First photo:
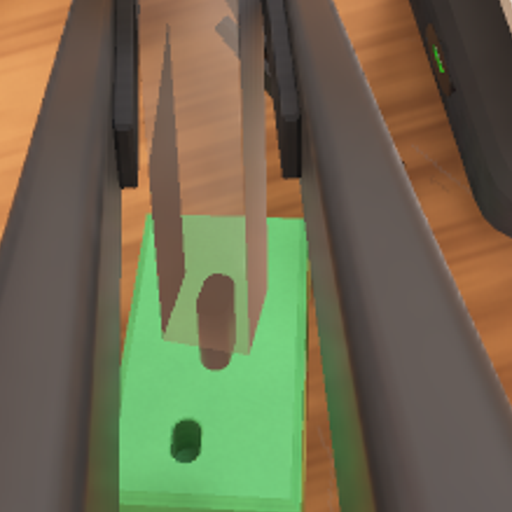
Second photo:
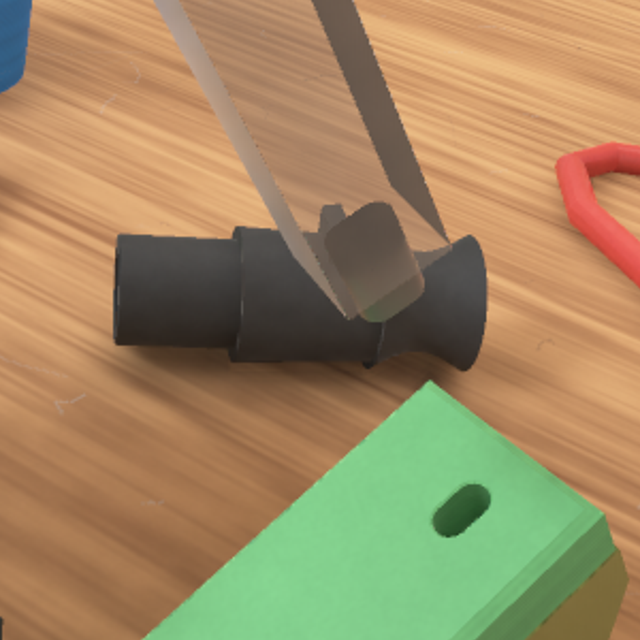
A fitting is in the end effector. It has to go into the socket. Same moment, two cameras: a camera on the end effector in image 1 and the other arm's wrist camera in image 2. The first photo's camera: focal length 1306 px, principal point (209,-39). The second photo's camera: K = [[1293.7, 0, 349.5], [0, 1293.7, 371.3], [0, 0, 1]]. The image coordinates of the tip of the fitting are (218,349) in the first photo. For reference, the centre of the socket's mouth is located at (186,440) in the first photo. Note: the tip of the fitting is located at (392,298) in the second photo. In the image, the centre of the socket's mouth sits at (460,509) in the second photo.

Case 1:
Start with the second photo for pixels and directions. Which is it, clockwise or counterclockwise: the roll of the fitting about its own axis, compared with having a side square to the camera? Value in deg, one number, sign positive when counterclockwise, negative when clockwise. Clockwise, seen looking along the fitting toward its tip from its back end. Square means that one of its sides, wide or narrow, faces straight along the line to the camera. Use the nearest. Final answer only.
13
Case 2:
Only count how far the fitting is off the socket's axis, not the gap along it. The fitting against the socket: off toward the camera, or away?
away
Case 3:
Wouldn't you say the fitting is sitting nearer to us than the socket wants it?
No
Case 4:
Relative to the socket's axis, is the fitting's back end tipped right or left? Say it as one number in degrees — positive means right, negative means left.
-1
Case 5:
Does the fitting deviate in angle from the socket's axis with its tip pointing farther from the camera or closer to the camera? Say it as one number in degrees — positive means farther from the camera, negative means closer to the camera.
0
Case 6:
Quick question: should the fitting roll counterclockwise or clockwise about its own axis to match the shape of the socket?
Counterclockwise
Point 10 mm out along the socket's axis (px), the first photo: (182,391)
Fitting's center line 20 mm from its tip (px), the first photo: (212,225)
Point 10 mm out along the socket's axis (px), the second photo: (435,454)
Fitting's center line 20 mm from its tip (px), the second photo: (314,134)
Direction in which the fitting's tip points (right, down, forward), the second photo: [0.32, 0.57, 0.76]
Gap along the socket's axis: 24.0 mm
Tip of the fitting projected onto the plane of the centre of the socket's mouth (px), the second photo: (458,447)
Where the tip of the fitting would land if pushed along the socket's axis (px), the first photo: (224,474)
